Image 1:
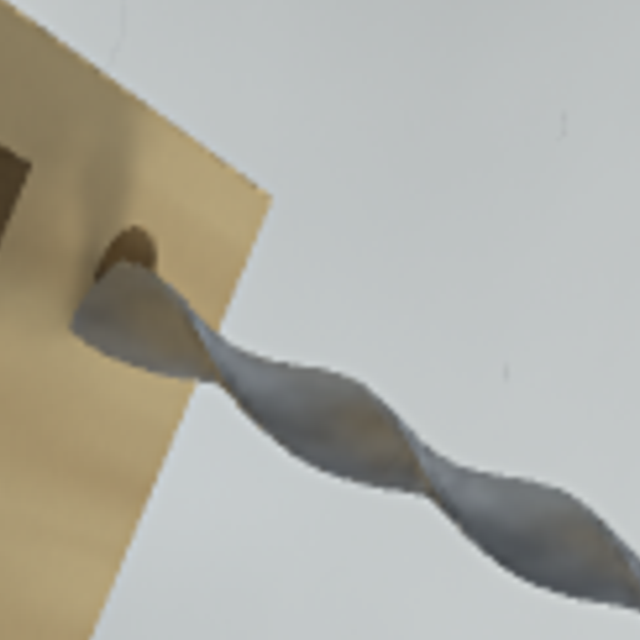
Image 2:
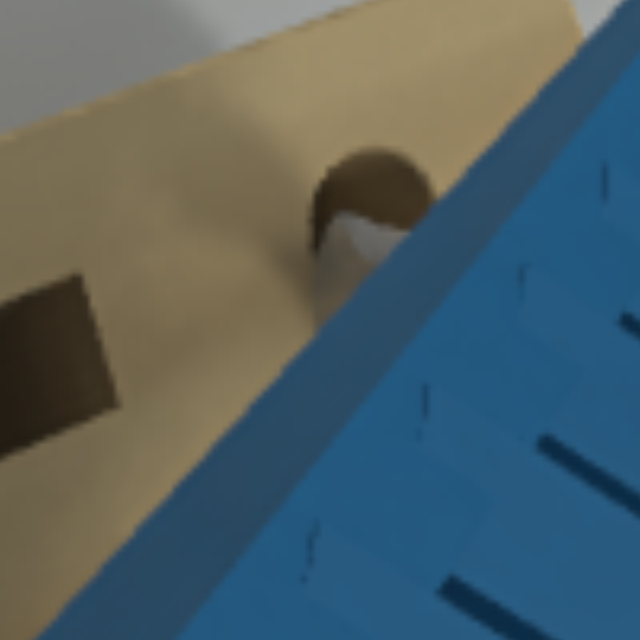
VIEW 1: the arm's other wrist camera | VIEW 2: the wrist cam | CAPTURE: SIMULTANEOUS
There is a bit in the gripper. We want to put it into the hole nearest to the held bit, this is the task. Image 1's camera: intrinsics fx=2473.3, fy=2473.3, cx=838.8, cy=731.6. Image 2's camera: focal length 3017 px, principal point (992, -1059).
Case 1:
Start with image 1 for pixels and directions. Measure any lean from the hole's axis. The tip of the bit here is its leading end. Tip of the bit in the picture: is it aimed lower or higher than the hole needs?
higher
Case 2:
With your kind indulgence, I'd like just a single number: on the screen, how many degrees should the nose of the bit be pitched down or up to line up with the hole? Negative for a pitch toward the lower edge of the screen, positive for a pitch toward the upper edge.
-6°
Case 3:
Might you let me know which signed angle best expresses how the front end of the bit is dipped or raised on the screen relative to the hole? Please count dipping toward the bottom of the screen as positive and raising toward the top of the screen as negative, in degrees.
-6°
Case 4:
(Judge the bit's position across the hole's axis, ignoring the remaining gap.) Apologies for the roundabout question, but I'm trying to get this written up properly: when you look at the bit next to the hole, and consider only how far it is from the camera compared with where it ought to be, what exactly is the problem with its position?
It's too close to the camera
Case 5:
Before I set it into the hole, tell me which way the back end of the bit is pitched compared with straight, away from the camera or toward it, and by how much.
Away from the camera by 4°
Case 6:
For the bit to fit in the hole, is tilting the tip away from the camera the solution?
Yes
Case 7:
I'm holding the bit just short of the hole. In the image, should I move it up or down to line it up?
up
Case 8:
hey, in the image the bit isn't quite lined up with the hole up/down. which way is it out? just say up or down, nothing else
down
